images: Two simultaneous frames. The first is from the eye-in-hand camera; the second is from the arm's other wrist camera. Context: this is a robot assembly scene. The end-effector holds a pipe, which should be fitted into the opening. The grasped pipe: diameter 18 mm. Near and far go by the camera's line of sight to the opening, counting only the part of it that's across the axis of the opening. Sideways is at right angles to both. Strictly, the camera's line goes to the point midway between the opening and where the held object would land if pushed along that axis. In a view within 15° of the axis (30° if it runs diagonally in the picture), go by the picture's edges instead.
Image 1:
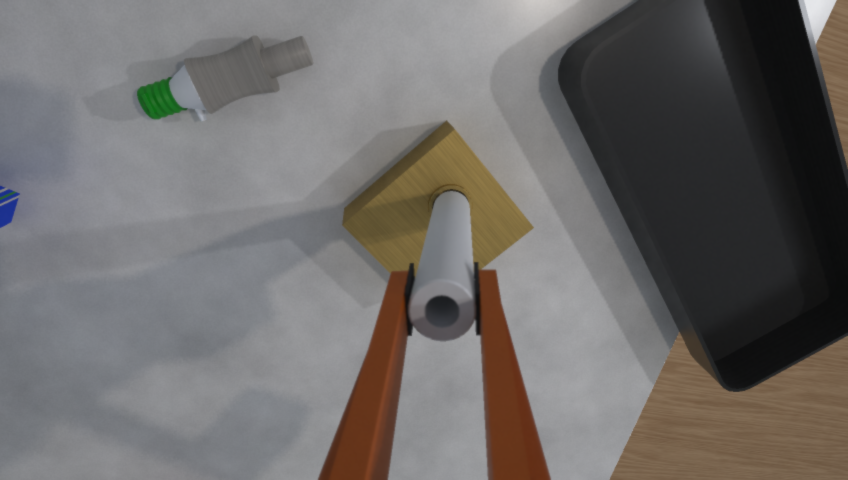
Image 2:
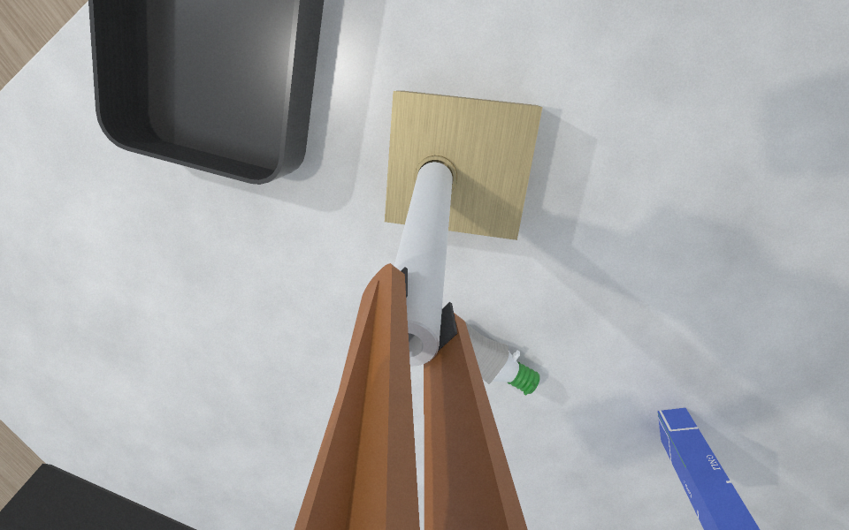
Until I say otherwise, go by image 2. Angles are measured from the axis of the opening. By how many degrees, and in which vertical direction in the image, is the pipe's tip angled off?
12° up

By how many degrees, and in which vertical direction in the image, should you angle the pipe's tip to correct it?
12° down

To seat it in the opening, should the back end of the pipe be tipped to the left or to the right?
left

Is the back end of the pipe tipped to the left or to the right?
right
